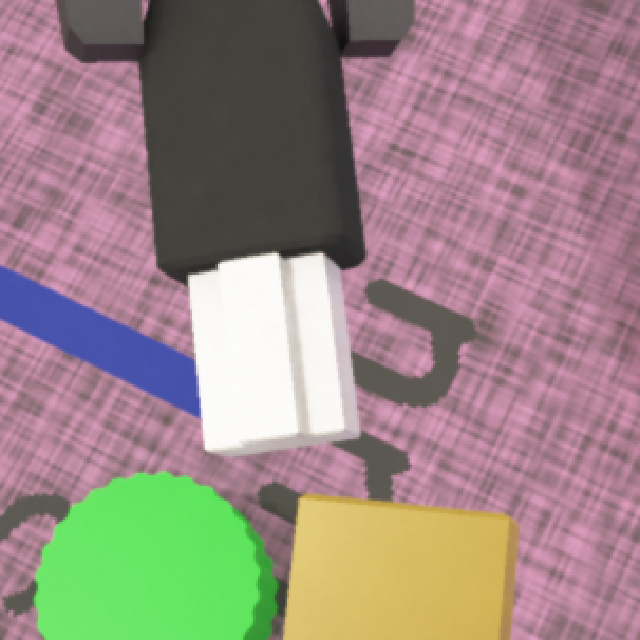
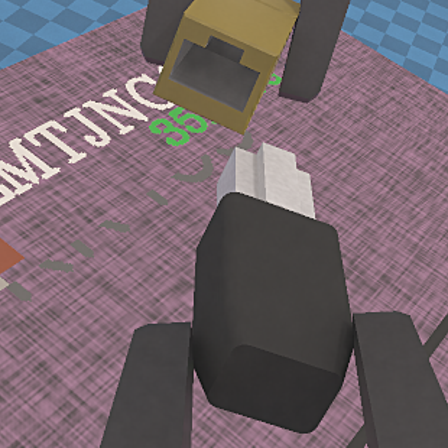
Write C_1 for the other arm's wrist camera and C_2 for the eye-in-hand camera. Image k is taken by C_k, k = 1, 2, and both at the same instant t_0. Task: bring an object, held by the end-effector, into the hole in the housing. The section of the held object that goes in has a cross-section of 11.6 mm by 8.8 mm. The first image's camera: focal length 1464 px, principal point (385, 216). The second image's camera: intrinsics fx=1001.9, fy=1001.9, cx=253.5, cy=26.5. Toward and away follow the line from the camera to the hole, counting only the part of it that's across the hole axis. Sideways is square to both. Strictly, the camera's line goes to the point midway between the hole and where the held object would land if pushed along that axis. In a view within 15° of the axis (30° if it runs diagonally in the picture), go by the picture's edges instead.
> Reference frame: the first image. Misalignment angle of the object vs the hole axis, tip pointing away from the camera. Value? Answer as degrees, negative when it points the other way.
-2
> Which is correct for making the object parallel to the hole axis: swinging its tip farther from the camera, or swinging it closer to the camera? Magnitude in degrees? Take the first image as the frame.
farther, 2 degrees
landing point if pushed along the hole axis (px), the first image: (278, 496)
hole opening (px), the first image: (415, 507)
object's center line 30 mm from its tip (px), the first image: (246, 103)
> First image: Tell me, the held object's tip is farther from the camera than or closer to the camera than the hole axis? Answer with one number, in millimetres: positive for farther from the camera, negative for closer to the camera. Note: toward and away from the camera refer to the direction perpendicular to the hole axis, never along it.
+11
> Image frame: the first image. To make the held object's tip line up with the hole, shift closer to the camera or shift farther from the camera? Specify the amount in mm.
closer, 11 mm
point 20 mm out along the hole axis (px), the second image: (176, 135)
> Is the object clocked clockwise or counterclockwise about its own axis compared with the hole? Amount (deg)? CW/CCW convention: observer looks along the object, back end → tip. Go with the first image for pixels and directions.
clockwise, 2 degrees
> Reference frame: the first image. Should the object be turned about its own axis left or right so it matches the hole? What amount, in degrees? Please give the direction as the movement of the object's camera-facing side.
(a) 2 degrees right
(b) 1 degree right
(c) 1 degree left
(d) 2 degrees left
a
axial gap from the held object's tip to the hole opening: 4 mm
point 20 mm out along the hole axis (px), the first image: (441, 245)
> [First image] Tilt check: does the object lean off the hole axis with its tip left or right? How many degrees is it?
right, 13 degrees
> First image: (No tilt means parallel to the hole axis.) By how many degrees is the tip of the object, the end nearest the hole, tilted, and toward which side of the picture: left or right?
13° to the right
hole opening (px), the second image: (213, 75)
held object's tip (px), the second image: (263, 177)
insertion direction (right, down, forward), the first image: [-0.11, 0.97, -0.22]
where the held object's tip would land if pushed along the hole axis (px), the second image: (268, 164)
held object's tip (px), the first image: (284, 445)
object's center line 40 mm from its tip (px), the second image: (274, 381)
